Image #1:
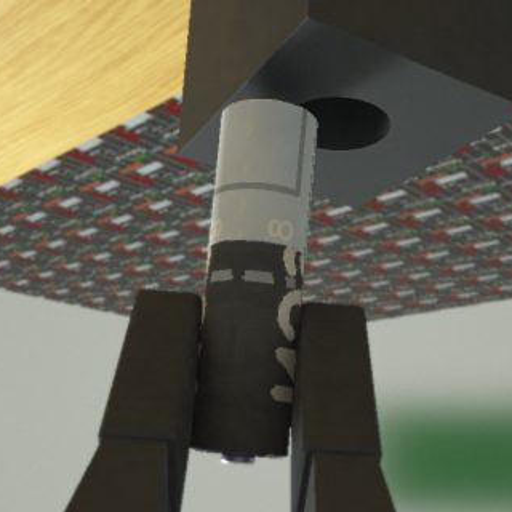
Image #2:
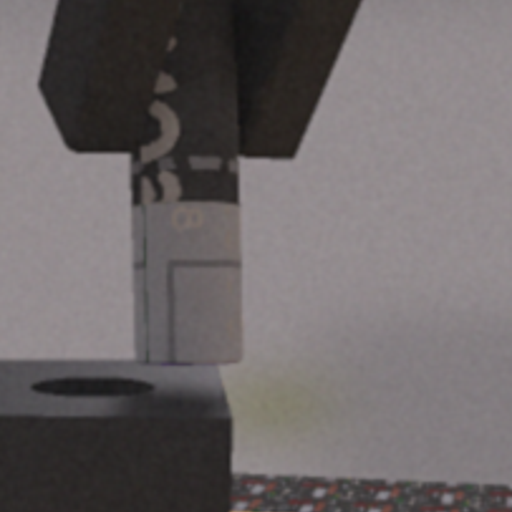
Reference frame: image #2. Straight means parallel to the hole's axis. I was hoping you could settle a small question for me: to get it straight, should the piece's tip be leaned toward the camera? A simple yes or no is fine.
No
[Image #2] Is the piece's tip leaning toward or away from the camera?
It's leaning toward the camera.
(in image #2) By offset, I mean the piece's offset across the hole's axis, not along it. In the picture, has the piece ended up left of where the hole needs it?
No
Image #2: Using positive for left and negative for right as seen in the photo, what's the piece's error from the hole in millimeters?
-13 mm
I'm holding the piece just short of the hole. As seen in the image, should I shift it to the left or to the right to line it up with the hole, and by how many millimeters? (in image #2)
To the left, 13 mm
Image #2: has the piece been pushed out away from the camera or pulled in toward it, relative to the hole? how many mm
pulled in toward the camera, 2 mm
